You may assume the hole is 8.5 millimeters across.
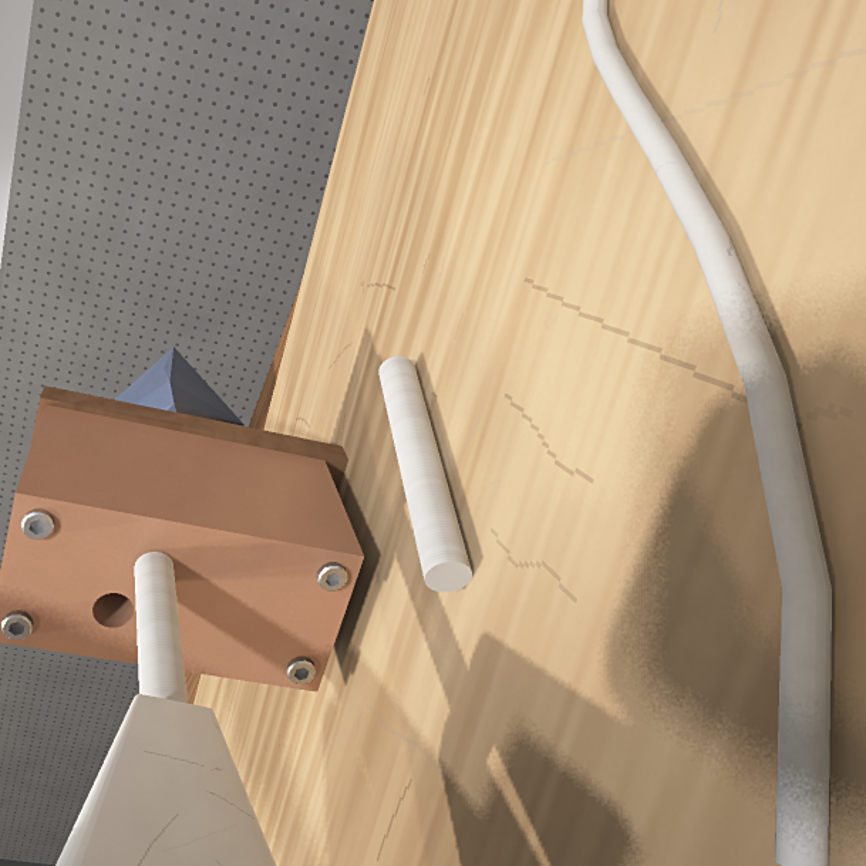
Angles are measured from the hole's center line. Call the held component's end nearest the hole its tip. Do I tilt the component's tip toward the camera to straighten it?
No.
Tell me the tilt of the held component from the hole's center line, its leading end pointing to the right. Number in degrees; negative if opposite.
-3
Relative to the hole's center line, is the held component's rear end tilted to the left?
no
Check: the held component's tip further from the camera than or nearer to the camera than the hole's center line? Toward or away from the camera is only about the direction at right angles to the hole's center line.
nearer
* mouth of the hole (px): (113, 610)
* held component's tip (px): (153, 567)
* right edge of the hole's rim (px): (133, 611)
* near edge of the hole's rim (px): (114, 593)
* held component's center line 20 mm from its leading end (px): (159, 637)
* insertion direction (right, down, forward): [-0.08, -0.33, 0.94]
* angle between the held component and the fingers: 9 degrees
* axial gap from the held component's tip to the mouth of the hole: 0.6 mm
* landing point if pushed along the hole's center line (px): (153, 566)
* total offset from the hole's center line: 13.4 mm
